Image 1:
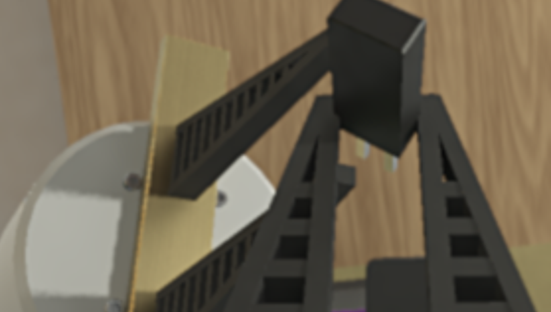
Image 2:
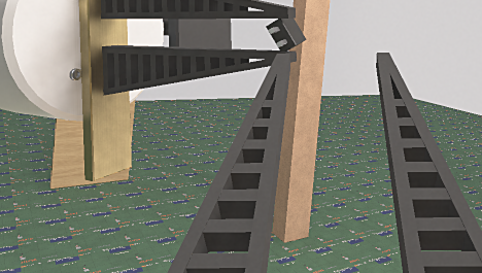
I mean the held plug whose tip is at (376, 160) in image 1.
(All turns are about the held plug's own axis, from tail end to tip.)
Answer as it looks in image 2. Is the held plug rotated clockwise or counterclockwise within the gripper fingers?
Counterclockwise
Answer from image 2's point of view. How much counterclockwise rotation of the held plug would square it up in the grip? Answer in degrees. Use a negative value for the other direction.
-30
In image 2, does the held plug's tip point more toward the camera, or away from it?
Toward
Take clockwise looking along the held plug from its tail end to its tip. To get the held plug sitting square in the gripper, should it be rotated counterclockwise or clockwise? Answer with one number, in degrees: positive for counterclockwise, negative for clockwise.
30
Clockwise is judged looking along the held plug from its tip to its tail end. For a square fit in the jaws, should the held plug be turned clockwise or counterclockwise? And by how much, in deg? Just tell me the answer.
Clockwise, 30°
